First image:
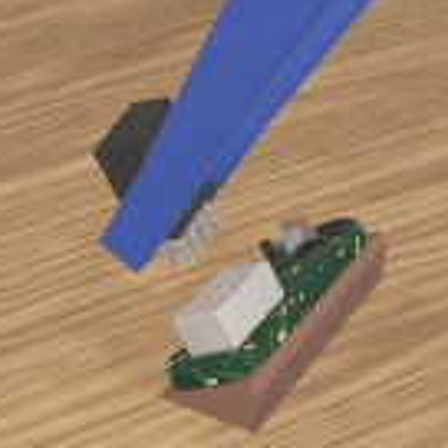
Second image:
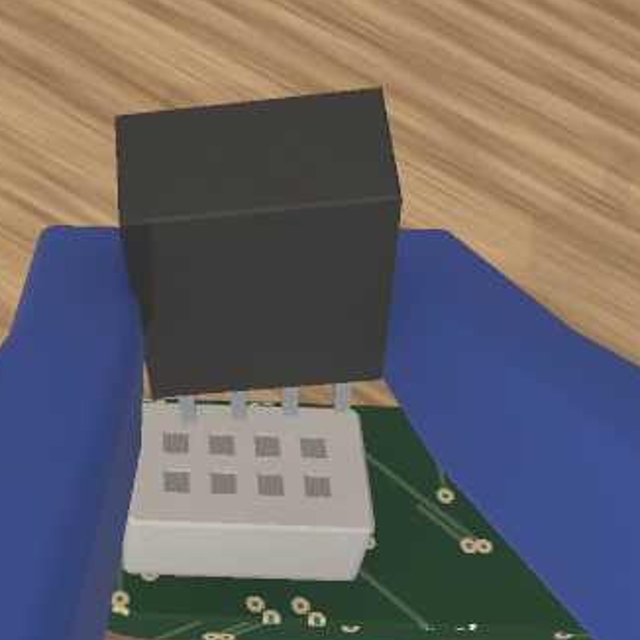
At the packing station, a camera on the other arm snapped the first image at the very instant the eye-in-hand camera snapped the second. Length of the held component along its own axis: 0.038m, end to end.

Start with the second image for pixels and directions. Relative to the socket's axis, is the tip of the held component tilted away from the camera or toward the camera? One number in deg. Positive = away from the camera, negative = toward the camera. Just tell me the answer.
10
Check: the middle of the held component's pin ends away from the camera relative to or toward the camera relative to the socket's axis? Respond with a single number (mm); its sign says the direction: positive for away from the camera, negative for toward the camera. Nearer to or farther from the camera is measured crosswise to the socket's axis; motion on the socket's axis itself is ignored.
0
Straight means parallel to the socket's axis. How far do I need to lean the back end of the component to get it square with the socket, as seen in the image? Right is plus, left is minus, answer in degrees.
7°
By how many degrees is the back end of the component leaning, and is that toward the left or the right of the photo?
7°, toward the left.
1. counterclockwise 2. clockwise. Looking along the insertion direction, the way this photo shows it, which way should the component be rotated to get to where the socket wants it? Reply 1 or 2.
2
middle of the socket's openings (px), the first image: [219, 289]
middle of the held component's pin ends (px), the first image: [196, 246]
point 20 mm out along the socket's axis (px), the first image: [183, 221]
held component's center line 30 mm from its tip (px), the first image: [144, 148]
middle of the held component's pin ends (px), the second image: [262, 388]
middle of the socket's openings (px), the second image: [247, 462]
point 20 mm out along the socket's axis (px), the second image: [271, 346]
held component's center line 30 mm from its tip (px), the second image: [254, 211]
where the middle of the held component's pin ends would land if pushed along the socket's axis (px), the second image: [247, 460]
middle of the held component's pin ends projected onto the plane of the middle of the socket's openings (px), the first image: [218, 289]
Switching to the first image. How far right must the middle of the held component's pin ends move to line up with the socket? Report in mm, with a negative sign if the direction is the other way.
0
